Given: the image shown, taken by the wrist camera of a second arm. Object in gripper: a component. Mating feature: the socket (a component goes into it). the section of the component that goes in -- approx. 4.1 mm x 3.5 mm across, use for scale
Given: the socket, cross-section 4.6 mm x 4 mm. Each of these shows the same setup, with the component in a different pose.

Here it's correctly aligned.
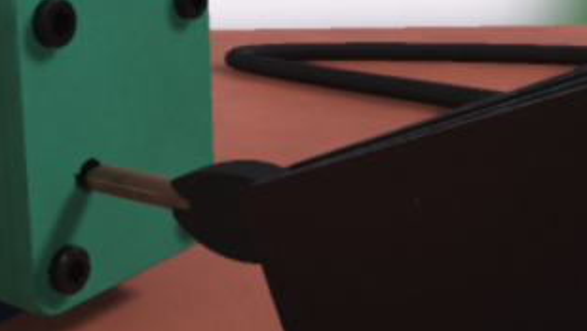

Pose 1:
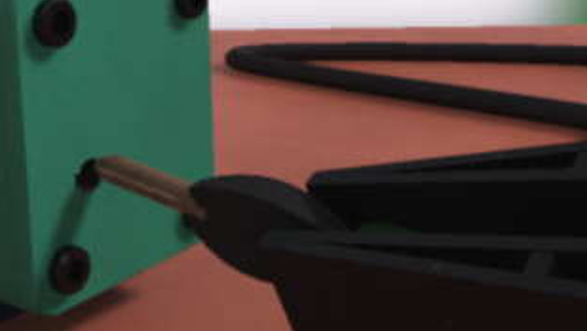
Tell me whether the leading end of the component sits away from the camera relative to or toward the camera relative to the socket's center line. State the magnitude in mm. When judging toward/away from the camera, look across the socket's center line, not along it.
0.0 mm

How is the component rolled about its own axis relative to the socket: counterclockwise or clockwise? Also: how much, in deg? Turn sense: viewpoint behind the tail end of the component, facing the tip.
counterclockwise, 2 deg

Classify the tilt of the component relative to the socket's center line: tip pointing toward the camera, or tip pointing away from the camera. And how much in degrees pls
toward, 10 deg

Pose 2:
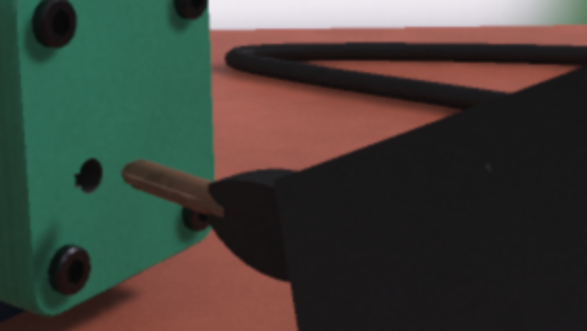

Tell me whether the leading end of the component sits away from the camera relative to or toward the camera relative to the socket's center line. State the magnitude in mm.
toward, 1.2 mm

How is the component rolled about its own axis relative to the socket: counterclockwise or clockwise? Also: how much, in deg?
0 deg

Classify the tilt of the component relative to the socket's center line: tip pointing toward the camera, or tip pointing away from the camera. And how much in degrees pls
away, 3 deg

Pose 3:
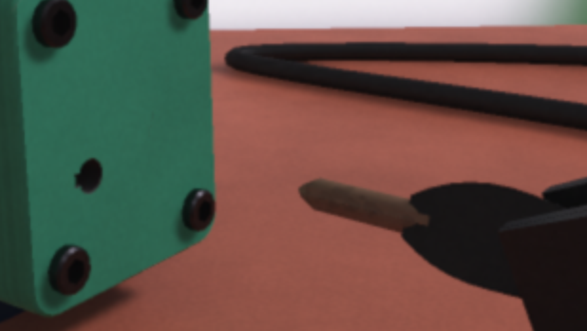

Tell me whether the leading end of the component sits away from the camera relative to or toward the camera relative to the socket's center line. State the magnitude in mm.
away, 7.0 mm

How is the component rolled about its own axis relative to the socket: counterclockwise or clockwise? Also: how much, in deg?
clockwise, 25 deg

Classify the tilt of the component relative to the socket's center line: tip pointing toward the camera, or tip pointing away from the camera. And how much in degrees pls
away, 7 deg
